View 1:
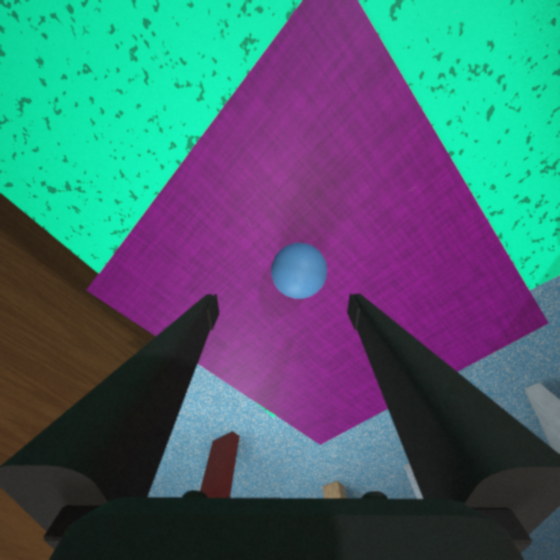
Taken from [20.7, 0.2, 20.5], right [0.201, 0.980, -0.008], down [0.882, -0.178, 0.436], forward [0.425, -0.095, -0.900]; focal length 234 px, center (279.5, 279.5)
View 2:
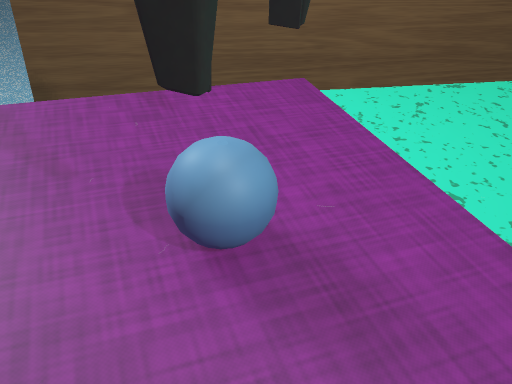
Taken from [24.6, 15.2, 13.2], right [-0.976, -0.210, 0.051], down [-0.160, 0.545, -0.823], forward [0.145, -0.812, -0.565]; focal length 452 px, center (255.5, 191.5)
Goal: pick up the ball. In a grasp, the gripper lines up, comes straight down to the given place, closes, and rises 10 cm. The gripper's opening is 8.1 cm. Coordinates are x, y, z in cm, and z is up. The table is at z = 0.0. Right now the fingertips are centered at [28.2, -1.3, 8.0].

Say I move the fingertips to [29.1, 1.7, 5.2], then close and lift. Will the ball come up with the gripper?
No.
